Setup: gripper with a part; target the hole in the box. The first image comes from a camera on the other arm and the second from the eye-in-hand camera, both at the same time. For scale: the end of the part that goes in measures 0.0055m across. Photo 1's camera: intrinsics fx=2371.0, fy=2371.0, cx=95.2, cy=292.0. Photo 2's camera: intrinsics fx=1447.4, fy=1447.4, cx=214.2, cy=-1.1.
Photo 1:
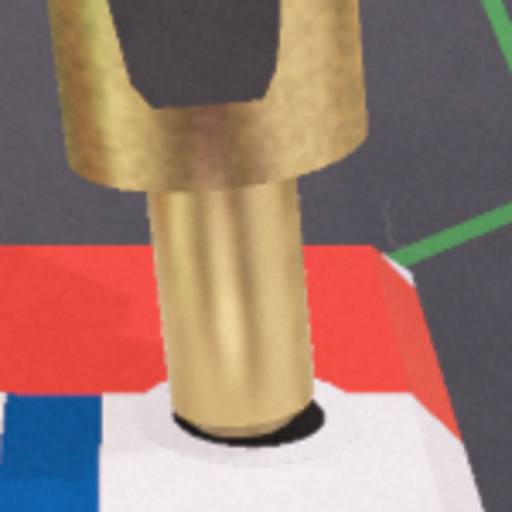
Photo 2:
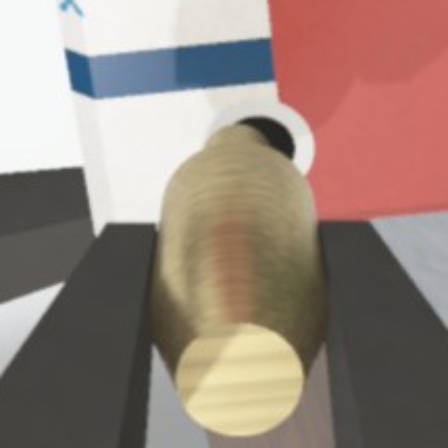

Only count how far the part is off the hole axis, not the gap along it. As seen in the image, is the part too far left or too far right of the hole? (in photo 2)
Too far left
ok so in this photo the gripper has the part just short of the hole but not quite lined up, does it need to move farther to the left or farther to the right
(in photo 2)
farther to the right
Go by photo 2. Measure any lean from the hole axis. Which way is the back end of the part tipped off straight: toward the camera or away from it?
The back end is tipped toward the camera.
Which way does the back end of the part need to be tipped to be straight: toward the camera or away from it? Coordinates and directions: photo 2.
The back end needs to be tipped away from the camera.
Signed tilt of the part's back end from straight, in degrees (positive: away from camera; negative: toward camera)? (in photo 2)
-7°
